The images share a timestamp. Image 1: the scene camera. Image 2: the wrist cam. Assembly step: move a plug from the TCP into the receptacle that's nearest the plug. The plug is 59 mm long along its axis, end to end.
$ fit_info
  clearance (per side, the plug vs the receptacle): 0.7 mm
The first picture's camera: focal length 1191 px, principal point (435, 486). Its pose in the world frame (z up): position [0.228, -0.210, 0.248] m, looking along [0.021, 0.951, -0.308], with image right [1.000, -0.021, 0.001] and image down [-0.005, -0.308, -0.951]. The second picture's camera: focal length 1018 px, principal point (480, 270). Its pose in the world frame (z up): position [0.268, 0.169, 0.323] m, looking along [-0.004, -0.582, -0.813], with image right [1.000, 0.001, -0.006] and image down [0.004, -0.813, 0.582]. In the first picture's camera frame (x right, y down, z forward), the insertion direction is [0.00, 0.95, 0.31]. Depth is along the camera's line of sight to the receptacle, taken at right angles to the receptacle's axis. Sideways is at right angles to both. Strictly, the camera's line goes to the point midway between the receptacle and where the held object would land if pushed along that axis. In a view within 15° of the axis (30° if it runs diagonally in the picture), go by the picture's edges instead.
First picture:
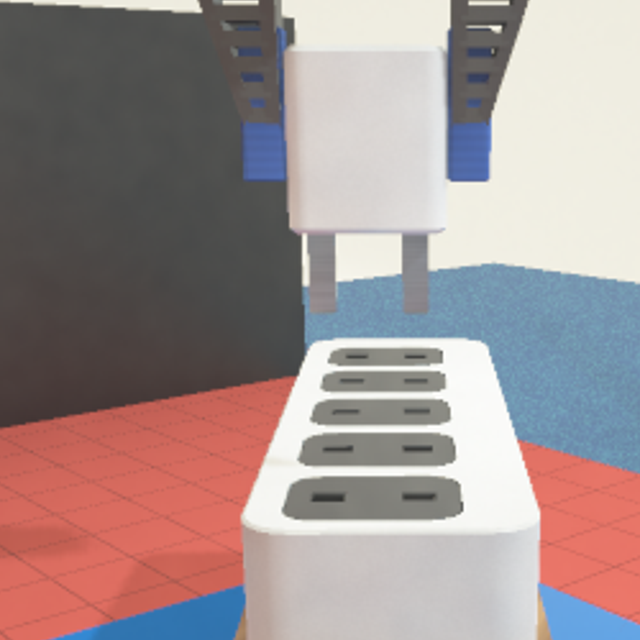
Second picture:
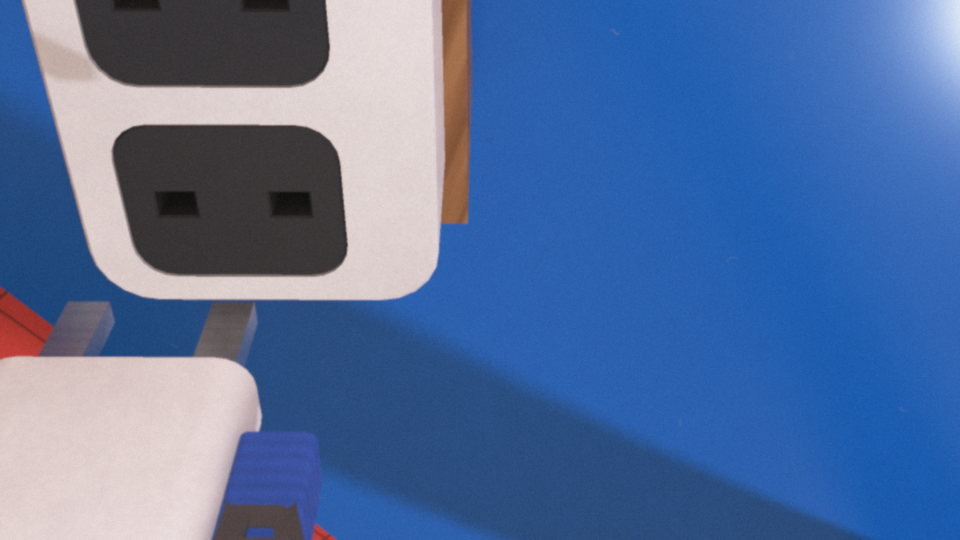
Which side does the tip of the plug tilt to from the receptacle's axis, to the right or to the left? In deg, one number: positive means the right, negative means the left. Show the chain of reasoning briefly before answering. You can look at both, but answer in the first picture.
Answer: Tip at (369, 312)
50 mm back along its center line: (366, 90)
If it were straight, that would be at (366, 90)
The difference has a component of 0.0 px to the left
At about 4.45 px/mm, that's 0.0 / 4.45 = 0.0 mm
Its back end leans asin(0.0 / 50) = 0° that way
Answer: 0
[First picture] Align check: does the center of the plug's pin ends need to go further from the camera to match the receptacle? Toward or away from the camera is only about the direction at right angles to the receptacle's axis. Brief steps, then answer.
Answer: The first picture: tip at (369, 312), receptacle at (373, 496)
The second picture: tip at (164, 310), receptacle at (233, 204)
Let g be the gap along the axis, d the offset away from the first picture's camera, and s the offset to the right in the first picture
s ≈ -0.2 mm
In the first picture it looks 44.0 mm out along the axis: 0.95 g + 0.32 d = 44.0
In the second picture it looks 18.8 mm out along the axis: 0.57 g - 0.73 d - 0.37 s = 18.8
Solving: g = 43.5 mm, d = 8.3 mm
Answer: no
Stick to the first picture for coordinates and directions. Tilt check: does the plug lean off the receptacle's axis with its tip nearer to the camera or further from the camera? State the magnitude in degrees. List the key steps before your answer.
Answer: If it were straight, the plug would be seen about 80° from end-on
It's seen about 80° from end-on
Its back end leans 80 - 80 = 0°
Answer: 0°
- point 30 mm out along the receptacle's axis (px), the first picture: (371, 375)
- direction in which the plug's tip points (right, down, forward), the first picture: [0.00, 0.95, 0.31]
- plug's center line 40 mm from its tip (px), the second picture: (79, 512)
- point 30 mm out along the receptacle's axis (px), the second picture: (197, 298)
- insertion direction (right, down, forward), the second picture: [0.01, -0.58, 0.81]
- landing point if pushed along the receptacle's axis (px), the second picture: (224, 167)
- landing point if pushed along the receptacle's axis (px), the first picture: (372, 486)
